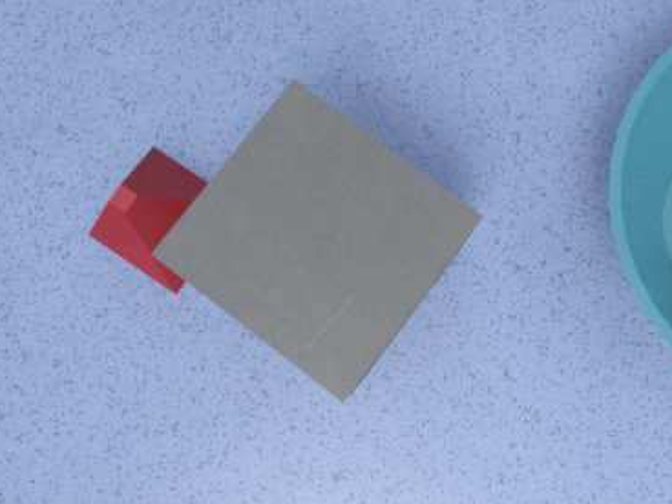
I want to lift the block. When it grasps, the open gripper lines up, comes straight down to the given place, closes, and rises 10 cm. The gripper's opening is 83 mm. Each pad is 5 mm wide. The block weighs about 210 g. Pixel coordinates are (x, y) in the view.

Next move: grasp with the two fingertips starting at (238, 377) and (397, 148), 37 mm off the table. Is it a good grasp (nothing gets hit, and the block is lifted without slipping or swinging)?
Yes
